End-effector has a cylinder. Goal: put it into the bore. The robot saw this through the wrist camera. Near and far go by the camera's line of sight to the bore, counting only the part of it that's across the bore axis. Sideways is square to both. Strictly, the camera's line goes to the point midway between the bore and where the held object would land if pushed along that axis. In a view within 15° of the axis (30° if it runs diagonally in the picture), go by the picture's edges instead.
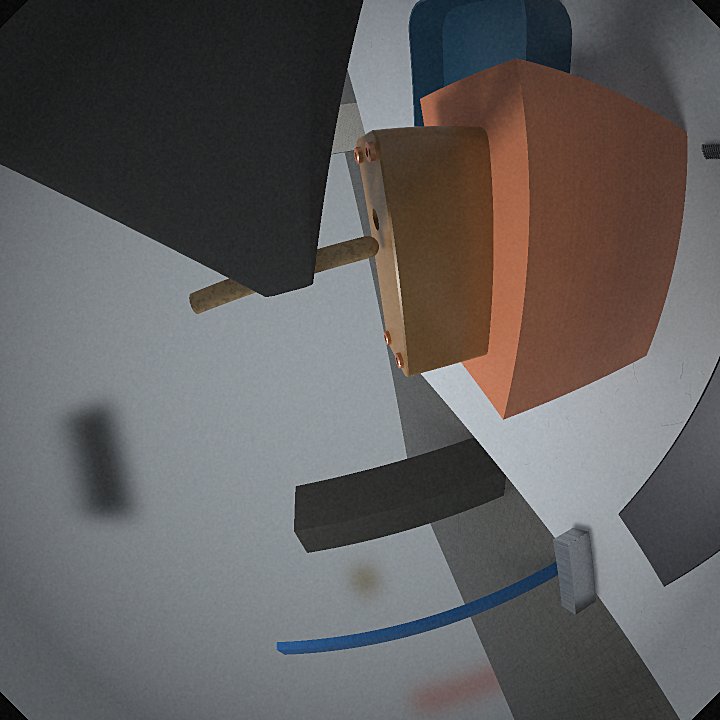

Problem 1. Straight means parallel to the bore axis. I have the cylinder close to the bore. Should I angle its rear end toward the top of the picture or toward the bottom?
Top
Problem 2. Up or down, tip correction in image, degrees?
Down 3°
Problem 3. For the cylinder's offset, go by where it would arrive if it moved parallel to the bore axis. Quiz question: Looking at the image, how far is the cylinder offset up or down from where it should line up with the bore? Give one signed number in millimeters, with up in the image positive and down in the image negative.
-7.4 mm
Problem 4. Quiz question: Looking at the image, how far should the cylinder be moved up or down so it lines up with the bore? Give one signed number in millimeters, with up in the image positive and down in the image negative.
+7.4 mm
